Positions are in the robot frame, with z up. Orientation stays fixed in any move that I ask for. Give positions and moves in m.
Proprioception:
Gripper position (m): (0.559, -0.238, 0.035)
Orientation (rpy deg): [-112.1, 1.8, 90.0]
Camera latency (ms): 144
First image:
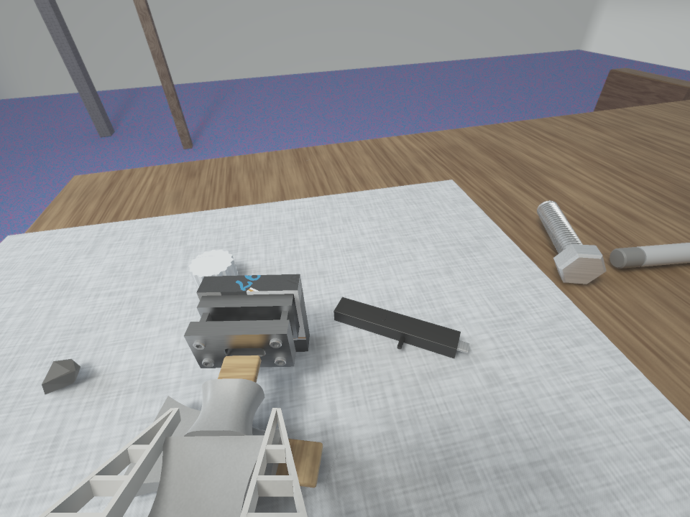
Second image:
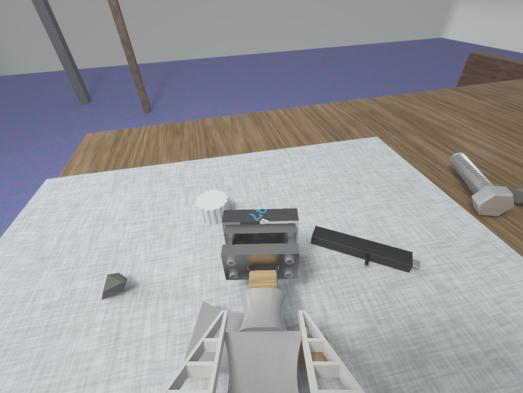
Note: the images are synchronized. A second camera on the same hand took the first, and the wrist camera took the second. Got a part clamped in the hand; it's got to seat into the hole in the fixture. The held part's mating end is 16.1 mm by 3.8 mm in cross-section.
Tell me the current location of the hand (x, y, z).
(0.559, -0.238, 0.035)
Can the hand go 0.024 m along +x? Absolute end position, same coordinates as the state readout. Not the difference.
(0.583, -0.238, 0.035)
